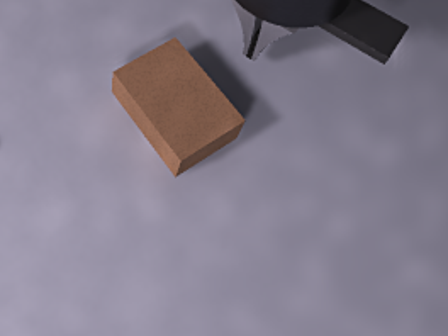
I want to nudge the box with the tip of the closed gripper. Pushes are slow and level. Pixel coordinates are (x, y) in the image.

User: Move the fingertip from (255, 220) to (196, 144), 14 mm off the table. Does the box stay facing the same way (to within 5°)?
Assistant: Yes
